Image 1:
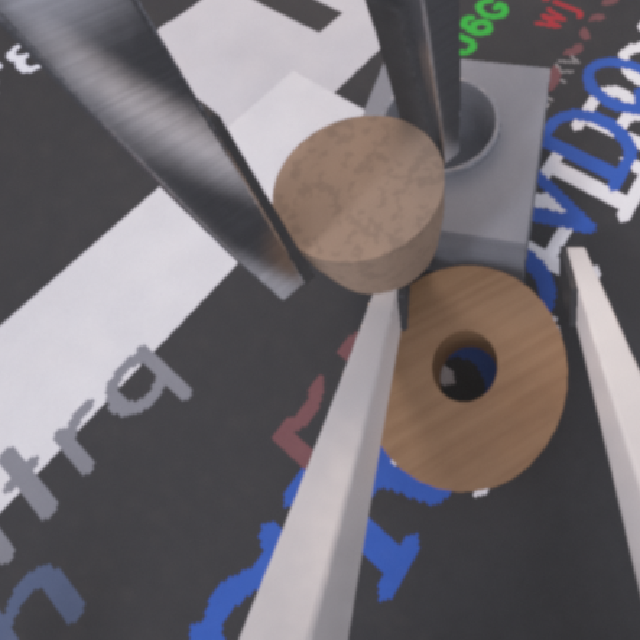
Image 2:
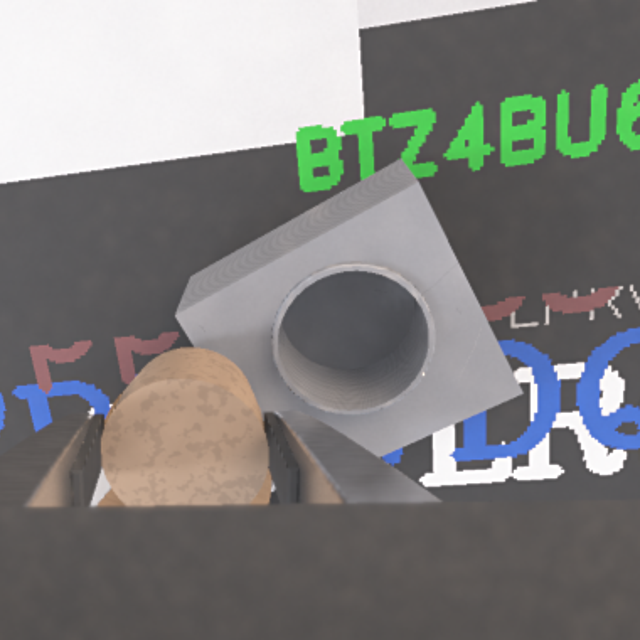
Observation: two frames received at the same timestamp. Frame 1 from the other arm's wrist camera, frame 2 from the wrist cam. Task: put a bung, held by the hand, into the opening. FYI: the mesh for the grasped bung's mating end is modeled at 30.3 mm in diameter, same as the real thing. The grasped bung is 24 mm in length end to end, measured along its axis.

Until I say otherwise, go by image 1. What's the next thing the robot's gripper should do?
Tilt the bung's tail end 2 deg left, pivoting on its leading end. Shift the bung 21.7 mm right and 28.6 mm farther from the camera. Then slide it straight in.
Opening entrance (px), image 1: (439, 121)
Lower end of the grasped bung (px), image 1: (380, 235)
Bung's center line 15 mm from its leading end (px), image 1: (368, 203)
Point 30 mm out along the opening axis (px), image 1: (424, 41)
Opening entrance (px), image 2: (352, 343)
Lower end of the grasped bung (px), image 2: (192, 404)
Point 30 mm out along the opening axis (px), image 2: (362, 402)
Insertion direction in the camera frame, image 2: [0.13, -0.41, 0.90]
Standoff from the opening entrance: 3.1 mm
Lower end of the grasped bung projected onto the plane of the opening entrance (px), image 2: (193, 399)
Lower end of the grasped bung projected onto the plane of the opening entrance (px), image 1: (383, 241)
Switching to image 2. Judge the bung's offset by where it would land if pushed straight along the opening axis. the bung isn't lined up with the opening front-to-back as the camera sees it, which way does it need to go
forward, toward the camera
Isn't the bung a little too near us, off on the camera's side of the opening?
No
